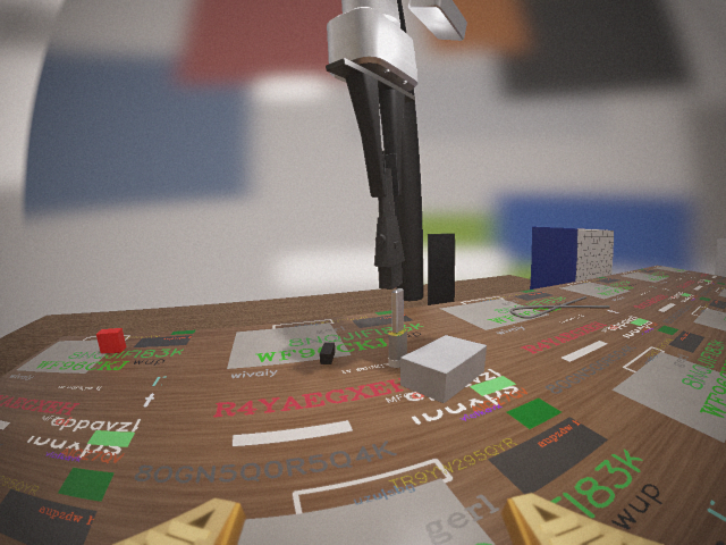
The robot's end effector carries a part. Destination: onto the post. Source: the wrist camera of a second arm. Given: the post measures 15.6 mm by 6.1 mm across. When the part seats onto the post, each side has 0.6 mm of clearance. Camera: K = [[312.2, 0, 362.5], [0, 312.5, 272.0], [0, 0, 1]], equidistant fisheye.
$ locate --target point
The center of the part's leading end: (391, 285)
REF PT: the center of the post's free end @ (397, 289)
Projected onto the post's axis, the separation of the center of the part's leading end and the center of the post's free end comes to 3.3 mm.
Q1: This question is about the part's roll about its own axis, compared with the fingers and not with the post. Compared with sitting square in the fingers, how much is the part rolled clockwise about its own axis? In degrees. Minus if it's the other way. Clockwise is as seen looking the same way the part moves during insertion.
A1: -4
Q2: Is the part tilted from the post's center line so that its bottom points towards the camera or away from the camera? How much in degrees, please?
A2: 4° away
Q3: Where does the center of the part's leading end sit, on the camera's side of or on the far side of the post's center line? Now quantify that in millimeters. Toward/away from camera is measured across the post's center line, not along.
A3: Can't tell exactly from this view: probably between 15 mm to the camera's side and 6 mm to the far side. I'd look again from closer, or from another side.
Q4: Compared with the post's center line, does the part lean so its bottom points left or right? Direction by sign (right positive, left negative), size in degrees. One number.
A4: 2
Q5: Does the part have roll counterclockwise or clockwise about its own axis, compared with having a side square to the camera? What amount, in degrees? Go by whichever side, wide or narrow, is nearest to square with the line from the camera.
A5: 27° clockwise
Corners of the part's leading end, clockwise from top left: (378, 288), (389, 282), (402, 283), (392, 289)
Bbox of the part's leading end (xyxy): [378, 282, 402, 289]
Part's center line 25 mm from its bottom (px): (389, 259)
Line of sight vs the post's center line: 78°
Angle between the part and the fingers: 0°
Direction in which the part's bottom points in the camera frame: [0.07, 0.97, 0.22]
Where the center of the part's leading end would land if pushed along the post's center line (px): (391, 289)
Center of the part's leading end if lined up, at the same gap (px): (397, 286)
